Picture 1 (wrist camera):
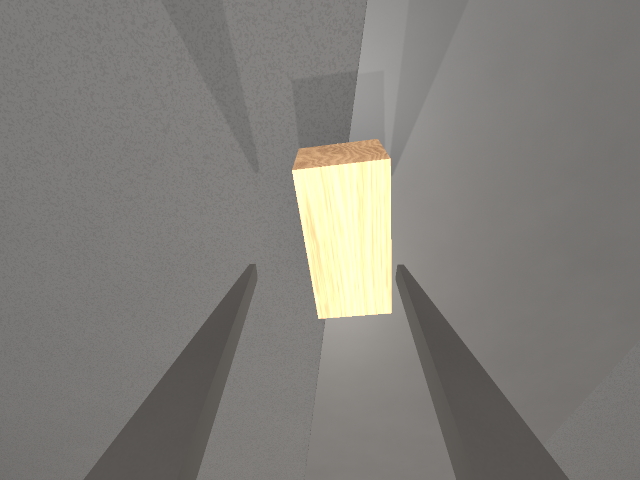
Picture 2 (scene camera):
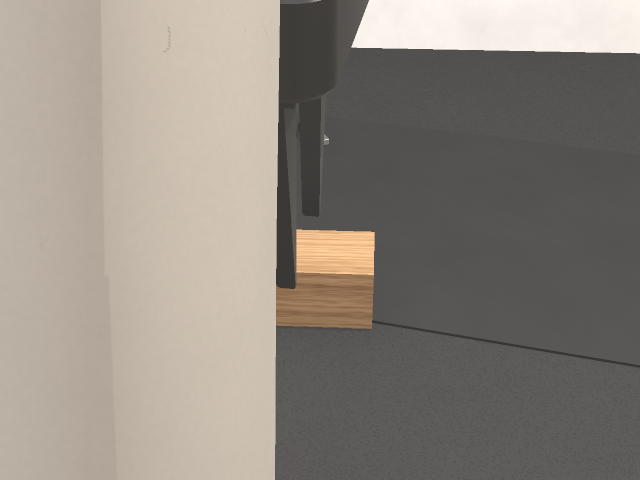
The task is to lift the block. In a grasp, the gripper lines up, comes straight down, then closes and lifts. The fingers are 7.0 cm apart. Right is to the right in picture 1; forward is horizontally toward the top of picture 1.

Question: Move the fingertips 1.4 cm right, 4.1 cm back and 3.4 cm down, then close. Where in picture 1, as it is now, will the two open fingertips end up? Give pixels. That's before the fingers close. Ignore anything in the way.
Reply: [293, 289] and [398, 290]

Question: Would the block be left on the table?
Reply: No
